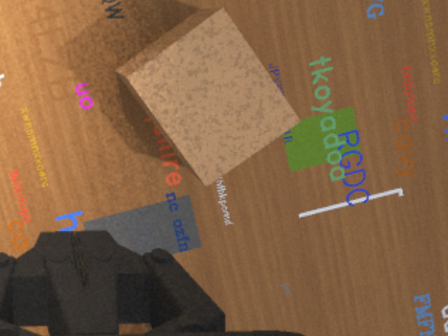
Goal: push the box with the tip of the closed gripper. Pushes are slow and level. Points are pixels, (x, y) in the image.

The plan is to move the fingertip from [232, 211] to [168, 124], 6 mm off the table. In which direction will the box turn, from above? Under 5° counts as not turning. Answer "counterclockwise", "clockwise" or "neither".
clockwise

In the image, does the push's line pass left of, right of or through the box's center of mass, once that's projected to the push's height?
Left of it
